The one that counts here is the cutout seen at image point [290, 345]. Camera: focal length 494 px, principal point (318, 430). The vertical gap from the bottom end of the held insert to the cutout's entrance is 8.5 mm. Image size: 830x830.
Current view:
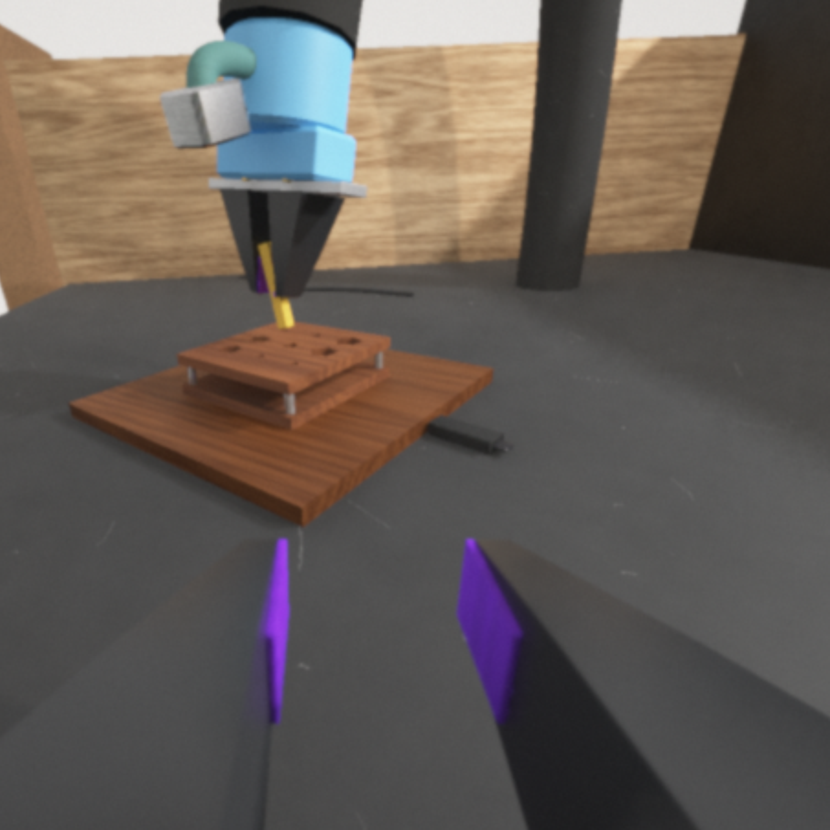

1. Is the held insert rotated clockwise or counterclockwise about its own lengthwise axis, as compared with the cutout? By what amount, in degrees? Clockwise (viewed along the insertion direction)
Can't tell exactly from this view: somewhere between 31° clockwise and 24° counterclockwise. A closer look or another angle would help.

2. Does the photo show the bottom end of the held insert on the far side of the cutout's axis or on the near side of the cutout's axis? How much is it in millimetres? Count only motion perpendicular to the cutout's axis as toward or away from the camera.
Can't tell exactly from this view: somewhere between 3 mm to the far side and 21 mm to the far side. I'd look again from closer, or from another side.

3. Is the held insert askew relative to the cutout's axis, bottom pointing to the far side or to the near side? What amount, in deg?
Near side, 9°

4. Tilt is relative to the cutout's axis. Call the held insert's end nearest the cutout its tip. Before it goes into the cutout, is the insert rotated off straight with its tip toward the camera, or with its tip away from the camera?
It's rotated with its tip toward the camera.

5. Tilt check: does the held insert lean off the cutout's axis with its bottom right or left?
Right
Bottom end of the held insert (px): (286, 327)
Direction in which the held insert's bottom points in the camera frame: [0.22, 0.93, 0.30]
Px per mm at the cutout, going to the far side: 0.4
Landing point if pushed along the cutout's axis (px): (287, 340)
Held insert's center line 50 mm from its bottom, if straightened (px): (280, 246)
